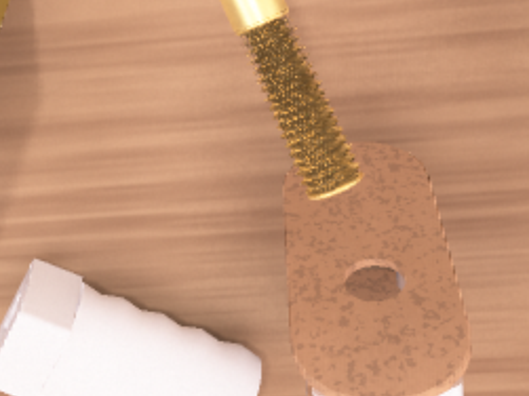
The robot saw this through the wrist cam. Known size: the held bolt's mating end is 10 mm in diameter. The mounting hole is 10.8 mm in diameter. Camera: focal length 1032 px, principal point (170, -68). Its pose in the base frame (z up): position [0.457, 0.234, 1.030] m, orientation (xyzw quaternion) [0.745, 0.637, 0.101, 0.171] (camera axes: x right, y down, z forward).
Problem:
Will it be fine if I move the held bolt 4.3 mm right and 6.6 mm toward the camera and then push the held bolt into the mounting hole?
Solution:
Not yet. That move goes the wrong way. Tilt the held bolt's back end 17.3 deg right and 25.4 deg toward the camera, pivoting on its tip. Move the held bolt 4.3 mm right and 6.6 mm away from the camera. Then guide it straight in.
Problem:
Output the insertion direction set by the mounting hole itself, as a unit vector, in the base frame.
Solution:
[1.00, 0.00, 0.00]
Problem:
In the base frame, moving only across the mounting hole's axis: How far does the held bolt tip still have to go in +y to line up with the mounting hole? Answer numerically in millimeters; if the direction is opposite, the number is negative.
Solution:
+4.4
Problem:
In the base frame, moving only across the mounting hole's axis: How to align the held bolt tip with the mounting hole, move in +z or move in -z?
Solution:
-z
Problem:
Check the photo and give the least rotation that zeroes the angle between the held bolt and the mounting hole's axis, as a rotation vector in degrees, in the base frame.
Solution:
[0, 25, -17]
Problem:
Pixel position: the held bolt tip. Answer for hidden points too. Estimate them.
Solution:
(336, 188)
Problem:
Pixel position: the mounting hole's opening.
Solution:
(374, 279)
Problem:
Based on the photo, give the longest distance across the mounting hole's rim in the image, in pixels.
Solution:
63 px
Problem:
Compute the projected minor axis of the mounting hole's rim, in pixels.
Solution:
43 px
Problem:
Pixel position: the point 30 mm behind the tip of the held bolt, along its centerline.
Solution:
(259, 16)
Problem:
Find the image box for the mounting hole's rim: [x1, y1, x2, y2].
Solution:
[343, 258, 405, 301]
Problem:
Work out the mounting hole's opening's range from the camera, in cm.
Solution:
19.3 cm
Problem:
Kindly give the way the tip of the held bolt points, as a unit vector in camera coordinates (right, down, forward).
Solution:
[0.40, 0.91, -0.10]
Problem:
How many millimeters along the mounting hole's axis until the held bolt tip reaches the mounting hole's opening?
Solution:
24.8 mm
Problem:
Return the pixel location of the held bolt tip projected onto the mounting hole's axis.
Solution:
(360, 161)
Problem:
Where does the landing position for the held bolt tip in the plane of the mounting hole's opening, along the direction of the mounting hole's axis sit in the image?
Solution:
(352, 308)
